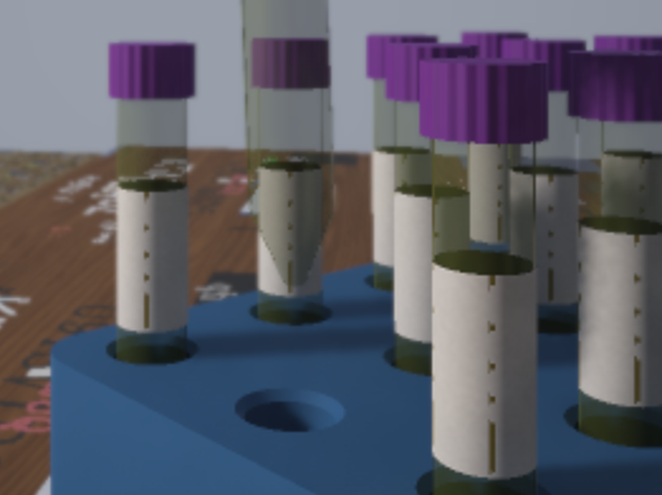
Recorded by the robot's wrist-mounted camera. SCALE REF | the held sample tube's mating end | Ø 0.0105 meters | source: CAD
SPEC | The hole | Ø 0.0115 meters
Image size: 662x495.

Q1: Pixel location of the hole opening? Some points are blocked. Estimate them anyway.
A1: x=289, y=408
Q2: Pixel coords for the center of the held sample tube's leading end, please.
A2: x=294, y=282
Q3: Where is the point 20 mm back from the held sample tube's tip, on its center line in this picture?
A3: x=288, y=122
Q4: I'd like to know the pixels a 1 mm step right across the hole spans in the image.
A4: 7.9
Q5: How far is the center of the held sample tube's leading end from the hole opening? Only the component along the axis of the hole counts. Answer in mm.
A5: 17.4 mm
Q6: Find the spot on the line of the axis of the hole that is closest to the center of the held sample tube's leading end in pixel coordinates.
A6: x=289, y=272
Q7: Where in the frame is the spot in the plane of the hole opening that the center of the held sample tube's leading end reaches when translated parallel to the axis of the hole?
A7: x=294, y=423
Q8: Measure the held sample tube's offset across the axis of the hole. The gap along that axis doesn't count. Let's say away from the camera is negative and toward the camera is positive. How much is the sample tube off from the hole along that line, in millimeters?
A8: +4.5 mm
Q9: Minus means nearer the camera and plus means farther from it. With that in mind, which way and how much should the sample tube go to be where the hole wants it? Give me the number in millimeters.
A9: +4.5 mm
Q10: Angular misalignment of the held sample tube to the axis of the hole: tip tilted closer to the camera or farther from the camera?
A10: farther
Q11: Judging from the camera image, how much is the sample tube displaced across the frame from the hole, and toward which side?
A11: 0.6 mm toward the right
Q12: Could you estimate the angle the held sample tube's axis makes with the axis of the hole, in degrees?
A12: 5
